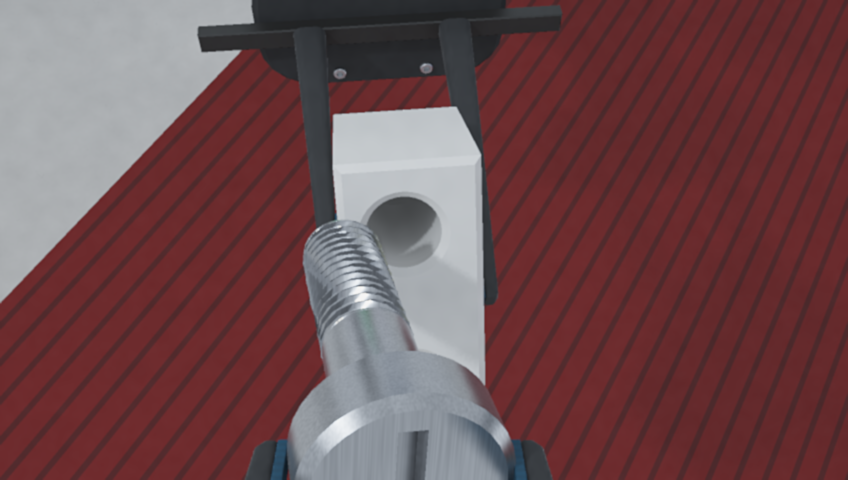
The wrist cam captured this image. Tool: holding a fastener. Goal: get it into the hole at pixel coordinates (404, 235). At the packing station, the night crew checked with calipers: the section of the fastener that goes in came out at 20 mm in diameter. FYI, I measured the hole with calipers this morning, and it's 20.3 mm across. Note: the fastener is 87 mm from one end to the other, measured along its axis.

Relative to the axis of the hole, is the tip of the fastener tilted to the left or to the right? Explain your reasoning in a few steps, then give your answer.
Tip at [341, 253]
50 mm back along its center line: [373, 366]
If it were straight, that would be at [343, 352]
The difference has a component of 28.6 px to the right
At about 5.03 px/mm, that's 28.6 / 5.03 = 5.7 mm
Its back end leans asin(5.7 / 50) = 7° that way, so its tip points to the left
=> Left
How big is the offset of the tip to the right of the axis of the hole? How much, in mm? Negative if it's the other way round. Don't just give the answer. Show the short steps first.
Tip at [341, 253], hole at [404, 235]
Gap along the axis ≈ 9.4 mm
Pushed straight in, it lands at [341, 239]
Its miss has a component of 62.9 px to the left
Scale that way ≈ 3.84 px/mm
Offset = 62.9 / 3.84 = 16.4 mm
=> -16.4
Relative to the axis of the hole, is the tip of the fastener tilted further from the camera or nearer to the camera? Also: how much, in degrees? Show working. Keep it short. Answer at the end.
If it were straight, the fastener would be seen about 23° from end-on
It's seen about 28° from end-on
Its back end leans 28 - 23 = 5° further from the camera, so its tip points nearer to the camera
=> 5° nearer
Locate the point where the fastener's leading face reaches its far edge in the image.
[345, 284]
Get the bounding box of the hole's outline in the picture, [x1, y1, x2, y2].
[365, 199, 442, 270]
